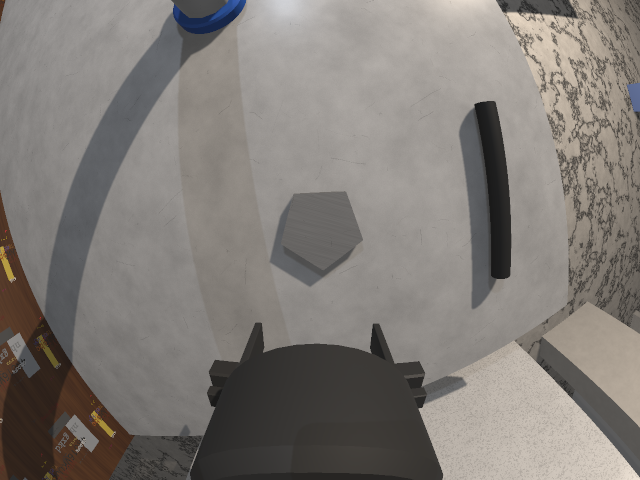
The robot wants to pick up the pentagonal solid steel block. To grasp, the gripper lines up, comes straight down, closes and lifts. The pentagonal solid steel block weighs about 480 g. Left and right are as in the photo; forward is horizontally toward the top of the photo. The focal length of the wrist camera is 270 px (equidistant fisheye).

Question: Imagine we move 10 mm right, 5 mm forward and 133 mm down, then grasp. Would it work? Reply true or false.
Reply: false
